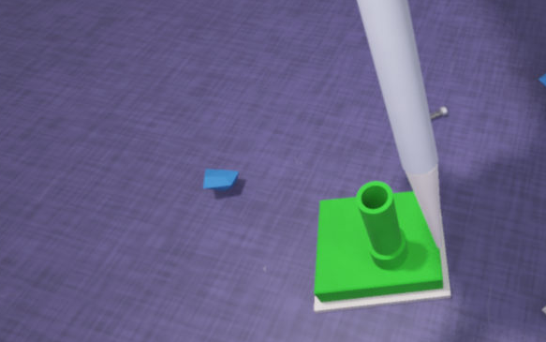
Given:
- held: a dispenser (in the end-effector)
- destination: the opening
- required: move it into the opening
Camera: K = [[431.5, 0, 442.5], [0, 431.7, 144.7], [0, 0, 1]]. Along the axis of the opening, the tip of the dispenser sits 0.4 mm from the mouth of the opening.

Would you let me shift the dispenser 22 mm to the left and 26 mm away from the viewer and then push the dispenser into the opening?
No. Swing the dispenser's rear end 4.5 degrees to the right and 13.9 degrees toward the viewer, pivoting on its bottom. Then make that move, and push it straight in.
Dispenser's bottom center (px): x=439, y=245
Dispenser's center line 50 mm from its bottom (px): x=416, y=147
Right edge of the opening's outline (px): x=388, y=194
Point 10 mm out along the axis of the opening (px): x=371, y=184
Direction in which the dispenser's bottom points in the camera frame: [0.13, 0.74, 0.65]
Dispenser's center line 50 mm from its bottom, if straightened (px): x=437, y=175
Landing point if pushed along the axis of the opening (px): x=439, y=245
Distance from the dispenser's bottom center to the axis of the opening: 34 mm
